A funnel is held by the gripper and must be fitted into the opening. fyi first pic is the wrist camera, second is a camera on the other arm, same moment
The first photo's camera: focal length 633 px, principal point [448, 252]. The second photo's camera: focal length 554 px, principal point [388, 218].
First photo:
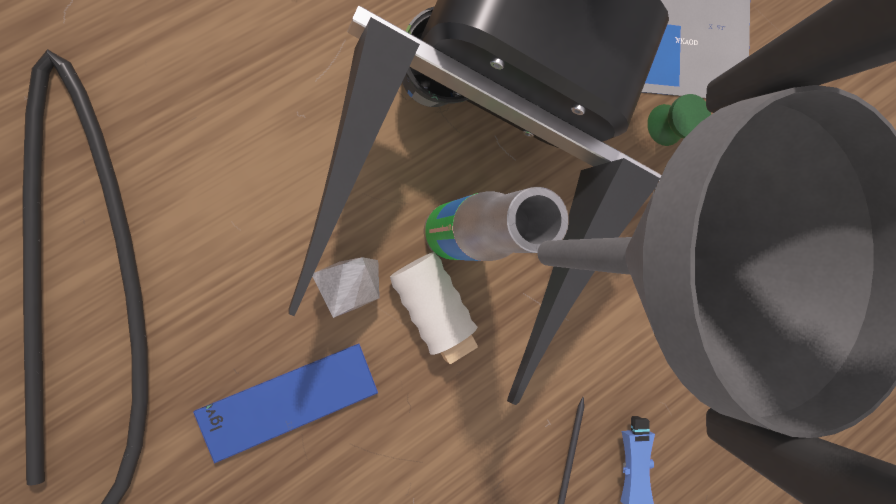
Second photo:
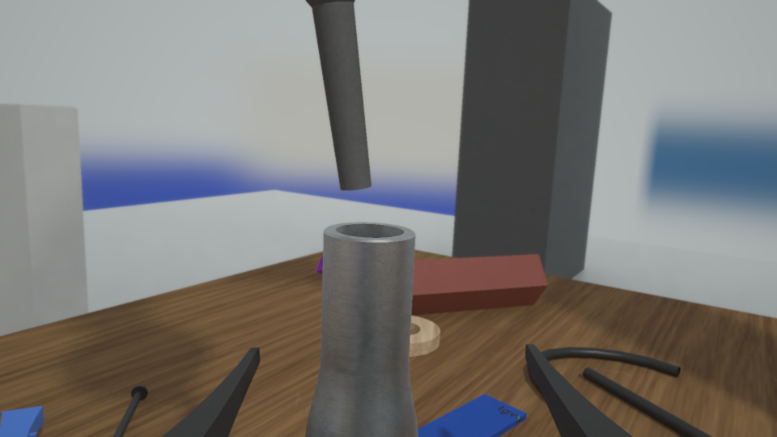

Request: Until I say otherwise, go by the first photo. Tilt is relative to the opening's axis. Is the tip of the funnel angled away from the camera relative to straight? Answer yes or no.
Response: no
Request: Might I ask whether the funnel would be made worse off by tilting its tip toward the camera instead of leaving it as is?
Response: Yes
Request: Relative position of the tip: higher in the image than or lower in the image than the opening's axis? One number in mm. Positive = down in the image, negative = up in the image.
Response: +10
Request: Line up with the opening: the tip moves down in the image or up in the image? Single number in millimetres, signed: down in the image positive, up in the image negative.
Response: -10
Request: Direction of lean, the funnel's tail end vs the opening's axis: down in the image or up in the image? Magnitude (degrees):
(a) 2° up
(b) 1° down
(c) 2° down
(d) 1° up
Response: c
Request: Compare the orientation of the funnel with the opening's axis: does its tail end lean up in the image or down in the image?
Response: down
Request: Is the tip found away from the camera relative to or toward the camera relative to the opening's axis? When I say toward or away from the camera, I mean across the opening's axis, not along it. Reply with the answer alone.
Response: toward
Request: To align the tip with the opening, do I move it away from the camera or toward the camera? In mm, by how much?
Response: away, 1 mm
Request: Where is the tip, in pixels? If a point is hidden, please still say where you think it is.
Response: [548, 253]
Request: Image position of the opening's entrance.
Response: [538, 219]
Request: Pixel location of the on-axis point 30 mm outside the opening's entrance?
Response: [584, 213]
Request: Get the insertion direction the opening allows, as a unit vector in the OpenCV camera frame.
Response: [-0.24, 0.00, 0.97]
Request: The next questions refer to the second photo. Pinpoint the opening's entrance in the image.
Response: [369, 230]
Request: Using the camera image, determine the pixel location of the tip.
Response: [356, 187]
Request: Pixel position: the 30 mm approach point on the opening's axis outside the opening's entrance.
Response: [375, 83]
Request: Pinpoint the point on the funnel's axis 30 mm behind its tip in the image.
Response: [338, 47]
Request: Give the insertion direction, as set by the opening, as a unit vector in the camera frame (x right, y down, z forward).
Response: [-0.04, 0.98, 0.17]
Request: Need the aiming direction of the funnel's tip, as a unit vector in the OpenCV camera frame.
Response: [0.11, 0.97, 0.22]
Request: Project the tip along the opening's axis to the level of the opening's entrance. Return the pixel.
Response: [354, 221]
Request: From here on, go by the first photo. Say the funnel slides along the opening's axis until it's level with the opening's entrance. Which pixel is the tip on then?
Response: [537, 253]
